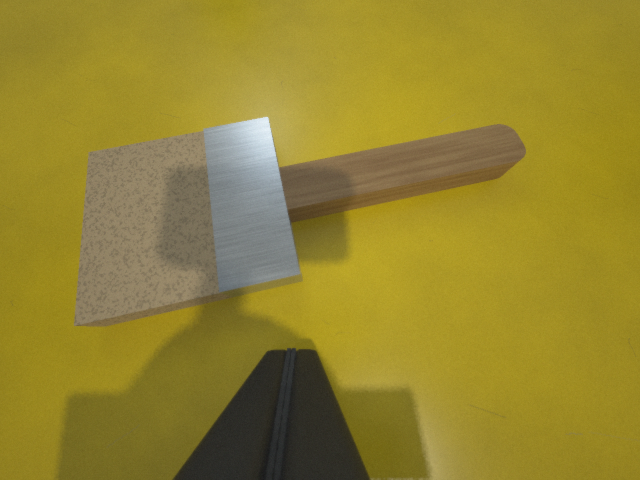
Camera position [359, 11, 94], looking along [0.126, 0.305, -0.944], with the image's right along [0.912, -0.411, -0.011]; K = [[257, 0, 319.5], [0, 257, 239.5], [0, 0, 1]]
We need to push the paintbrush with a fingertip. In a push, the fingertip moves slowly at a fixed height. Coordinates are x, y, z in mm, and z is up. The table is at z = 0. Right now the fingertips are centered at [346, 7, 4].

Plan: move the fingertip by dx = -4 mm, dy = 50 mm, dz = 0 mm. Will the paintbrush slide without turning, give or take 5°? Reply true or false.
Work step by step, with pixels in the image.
The push goes from [292, 357] to [233, 229].
In the image, it goes mostly up.
The center of mass is at [262, 200].
The push's line passes left of the center of mass.
Pushing up, left of the center of mass, turns it clockwise.
Answer: false
